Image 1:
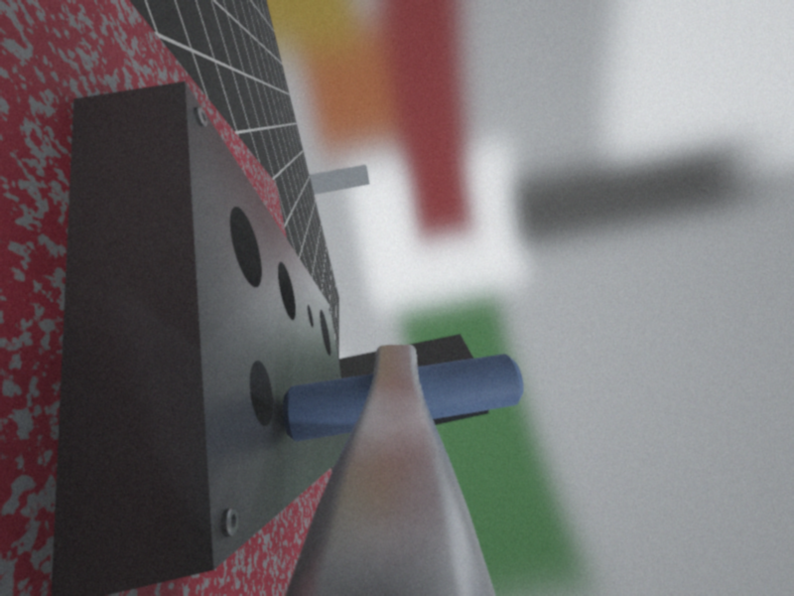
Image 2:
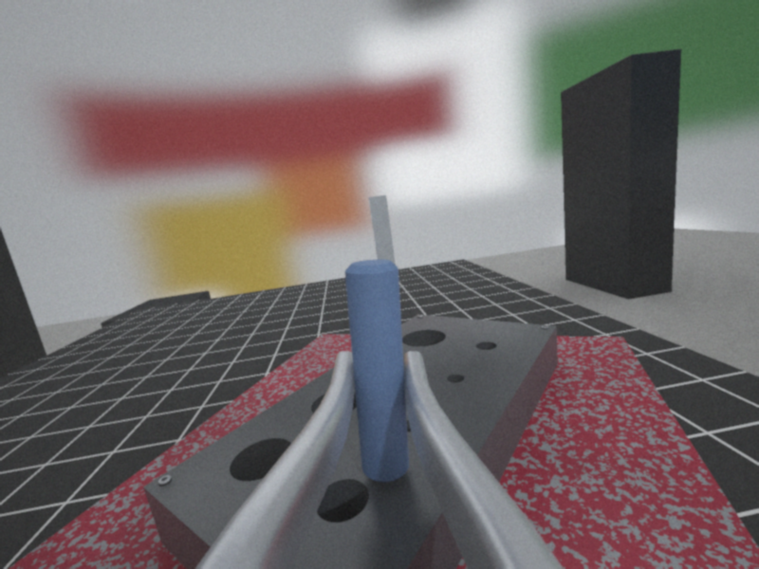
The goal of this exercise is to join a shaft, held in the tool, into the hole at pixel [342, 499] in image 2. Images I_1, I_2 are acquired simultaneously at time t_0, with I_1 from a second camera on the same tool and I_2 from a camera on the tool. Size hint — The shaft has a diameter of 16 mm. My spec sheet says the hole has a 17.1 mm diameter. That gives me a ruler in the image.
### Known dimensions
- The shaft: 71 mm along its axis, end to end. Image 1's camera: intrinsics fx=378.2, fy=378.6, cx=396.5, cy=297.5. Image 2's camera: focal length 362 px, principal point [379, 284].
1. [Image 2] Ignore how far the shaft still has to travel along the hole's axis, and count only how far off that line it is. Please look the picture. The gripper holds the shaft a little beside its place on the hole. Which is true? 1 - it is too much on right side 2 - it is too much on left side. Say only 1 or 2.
1
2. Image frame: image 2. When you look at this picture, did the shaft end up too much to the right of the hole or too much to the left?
right
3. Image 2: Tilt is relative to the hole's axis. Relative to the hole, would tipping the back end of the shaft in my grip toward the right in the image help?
No
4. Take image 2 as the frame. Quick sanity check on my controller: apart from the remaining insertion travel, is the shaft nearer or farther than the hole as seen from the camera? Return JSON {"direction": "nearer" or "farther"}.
{"direction": "farther"}
